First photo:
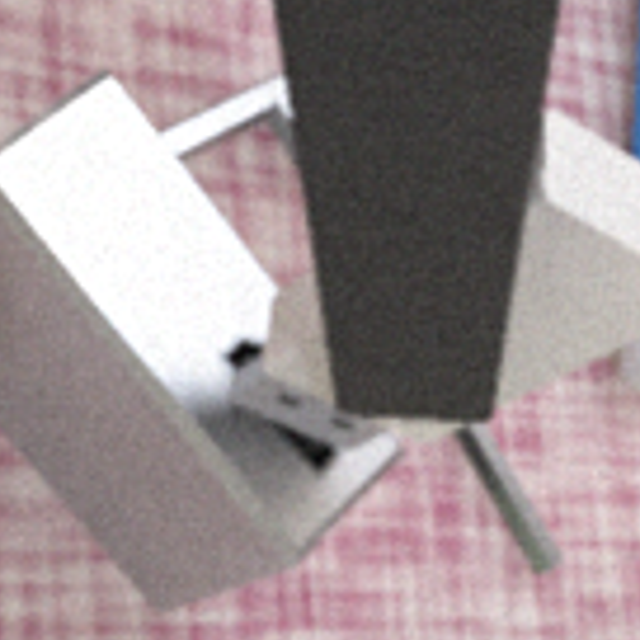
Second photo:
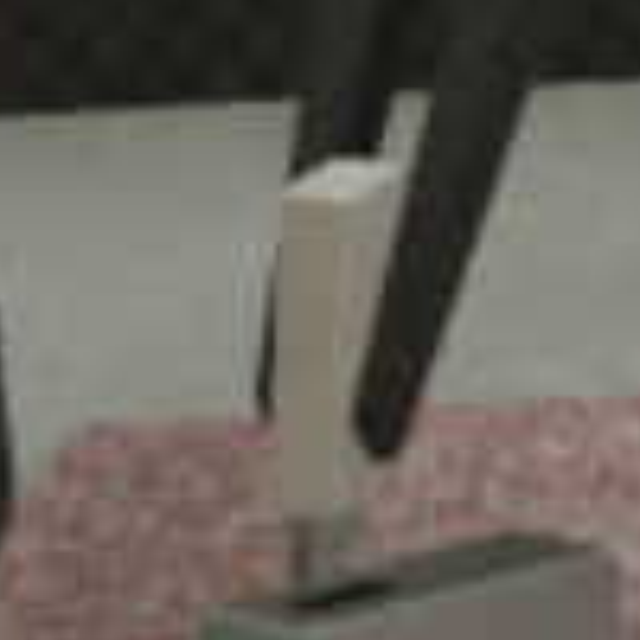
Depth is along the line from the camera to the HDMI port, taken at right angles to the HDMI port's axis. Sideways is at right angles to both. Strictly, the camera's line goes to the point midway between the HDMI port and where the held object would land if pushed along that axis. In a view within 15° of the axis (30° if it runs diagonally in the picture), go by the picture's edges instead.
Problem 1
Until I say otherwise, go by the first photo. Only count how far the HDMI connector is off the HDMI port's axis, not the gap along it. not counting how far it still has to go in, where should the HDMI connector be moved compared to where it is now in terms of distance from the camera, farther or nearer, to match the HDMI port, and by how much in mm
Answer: farther, 2 mm
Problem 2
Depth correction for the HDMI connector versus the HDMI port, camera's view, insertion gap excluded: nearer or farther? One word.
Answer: farther
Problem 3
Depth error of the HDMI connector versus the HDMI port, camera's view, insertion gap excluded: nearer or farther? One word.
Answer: nearer
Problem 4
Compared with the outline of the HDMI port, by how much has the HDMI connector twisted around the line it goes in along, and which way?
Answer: Anticlockwise, 34°.
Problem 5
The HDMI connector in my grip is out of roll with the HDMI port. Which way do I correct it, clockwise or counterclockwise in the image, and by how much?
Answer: Clockwise, by 34°.
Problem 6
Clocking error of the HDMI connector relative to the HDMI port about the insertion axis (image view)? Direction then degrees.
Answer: CCW 34 deg
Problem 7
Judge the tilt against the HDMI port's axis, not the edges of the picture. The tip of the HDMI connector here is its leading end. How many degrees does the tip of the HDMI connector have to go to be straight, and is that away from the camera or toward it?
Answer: 9°, away from the camera
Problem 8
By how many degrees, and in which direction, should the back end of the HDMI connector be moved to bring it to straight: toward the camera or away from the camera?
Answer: 9°, toward the camera
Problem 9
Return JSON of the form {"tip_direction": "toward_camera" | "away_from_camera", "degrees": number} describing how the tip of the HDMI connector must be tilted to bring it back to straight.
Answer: {"tip_direction": "away_from_camera", "degrees": 9}
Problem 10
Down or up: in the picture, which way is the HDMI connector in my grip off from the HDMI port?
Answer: down
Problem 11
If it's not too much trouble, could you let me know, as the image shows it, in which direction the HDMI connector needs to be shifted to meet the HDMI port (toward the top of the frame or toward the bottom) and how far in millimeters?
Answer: Toward the top of the frame, 1 mm
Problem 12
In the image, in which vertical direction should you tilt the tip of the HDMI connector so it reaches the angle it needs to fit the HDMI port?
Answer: Up
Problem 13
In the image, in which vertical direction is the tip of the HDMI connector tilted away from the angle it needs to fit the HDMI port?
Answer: Down
